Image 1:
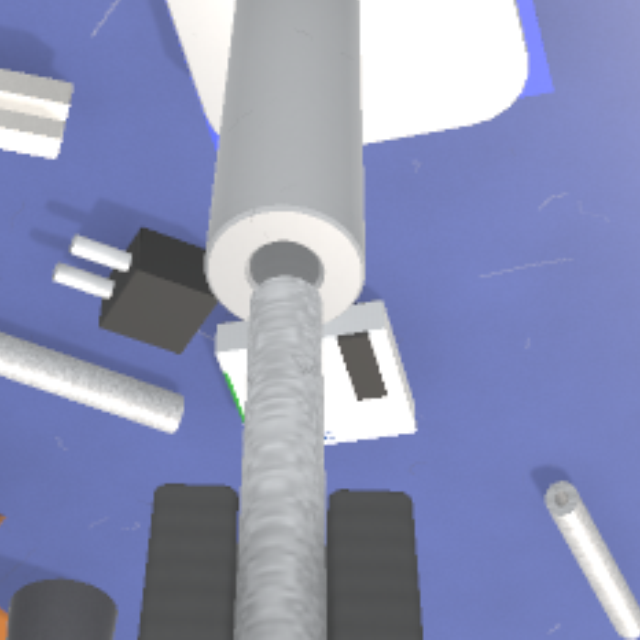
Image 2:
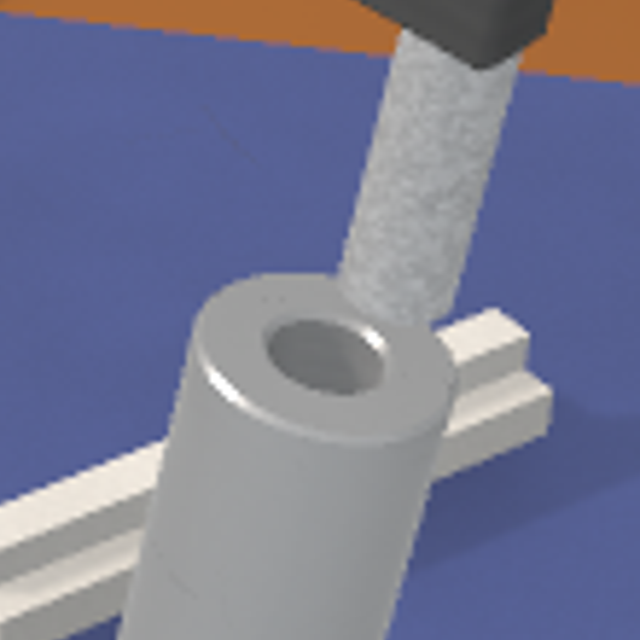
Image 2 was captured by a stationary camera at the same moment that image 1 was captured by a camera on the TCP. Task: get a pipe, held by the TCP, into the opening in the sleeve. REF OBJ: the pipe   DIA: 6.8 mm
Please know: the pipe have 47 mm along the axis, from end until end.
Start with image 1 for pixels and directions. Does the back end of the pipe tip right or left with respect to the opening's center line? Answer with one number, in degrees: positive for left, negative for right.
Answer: -1

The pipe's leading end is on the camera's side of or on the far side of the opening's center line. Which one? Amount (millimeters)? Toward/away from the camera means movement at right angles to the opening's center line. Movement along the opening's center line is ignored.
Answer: 3.4 mm to the camera's side

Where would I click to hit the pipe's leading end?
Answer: (286, 304)

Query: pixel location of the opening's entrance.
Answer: (284, 272)

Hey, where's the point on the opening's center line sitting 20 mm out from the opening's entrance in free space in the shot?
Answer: (276, 454)

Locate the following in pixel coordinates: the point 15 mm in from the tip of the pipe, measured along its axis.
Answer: (283, 449)

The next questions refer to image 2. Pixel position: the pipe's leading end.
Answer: (396, 287)

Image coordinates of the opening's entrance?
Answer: (327, 351)

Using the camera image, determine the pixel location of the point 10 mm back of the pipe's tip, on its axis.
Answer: (432, 150)

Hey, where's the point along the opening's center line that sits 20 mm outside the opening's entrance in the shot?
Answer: (401, 78)

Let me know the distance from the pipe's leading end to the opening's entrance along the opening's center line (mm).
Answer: 7.2

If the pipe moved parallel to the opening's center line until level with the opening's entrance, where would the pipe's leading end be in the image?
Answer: (369, 382)

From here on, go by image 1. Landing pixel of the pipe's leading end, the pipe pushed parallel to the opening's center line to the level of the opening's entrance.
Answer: (288, 245)

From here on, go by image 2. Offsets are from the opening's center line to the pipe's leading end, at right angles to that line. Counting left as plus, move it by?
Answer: 2.9 mm
